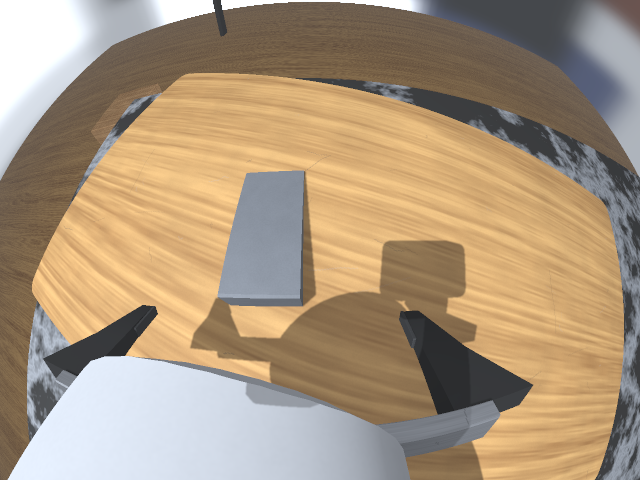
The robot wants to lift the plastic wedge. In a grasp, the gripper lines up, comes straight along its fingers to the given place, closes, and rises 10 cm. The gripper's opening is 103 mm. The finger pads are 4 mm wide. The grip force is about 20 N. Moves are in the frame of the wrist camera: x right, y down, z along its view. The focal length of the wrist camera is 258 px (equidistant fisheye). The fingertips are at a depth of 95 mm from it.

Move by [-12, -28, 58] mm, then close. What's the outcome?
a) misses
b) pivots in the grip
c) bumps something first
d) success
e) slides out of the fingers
d

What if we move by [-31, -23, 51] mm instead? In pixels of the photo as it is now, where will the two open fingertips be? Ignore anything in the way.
[161, 252] and [319, 252]

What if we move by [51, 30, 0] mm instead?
[271, 384] and [491, 362]

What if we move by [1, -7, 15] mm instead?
[174, 288] and [391, 289]

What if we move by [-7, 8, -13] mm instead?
[131, 334] and [390, 348]
